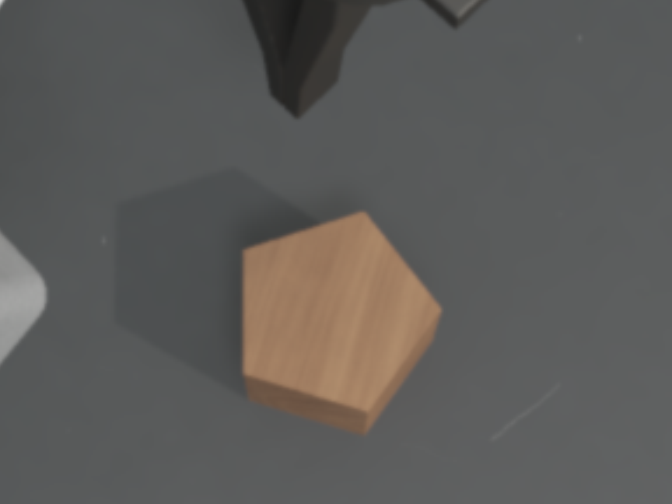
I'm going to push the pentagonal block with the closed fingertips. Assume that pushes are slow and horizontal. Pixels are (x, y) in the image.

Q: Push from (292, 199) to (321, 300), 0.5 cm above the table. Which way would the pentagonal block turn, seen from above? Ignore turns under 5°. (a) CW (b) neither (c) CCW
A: b
